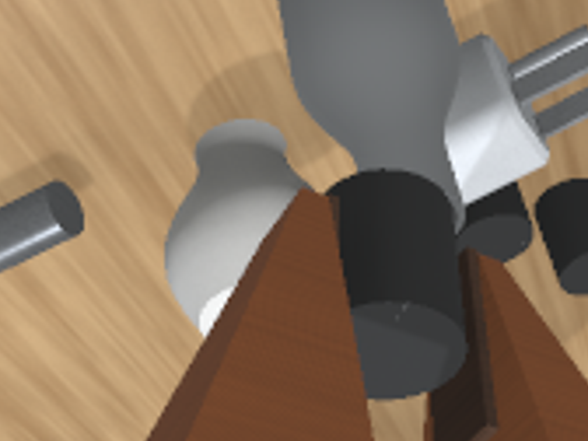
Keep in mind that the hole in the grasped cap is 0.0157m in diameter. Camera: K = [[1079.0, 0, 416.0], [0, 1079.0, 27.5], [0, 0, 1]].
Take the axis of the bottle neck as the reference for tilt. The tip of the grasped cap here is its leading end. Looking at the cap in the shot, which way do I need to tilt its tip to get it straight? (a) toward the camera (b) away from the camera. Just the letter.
a

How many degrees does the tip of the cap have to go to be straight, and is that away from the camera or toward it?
7°, toward the camera

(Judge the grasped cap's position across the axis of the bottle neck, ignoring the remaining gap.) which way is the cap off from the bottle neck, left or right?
left

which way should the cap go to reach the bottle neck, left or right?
right

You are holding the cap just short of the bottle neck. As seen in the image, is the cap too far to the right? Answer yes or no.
No

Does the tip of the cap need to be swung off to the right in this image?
No.

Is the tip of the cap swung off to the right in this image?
Yes.

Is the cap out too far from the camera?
No

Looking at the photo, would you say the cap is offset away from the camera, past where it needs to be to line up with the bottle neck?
No
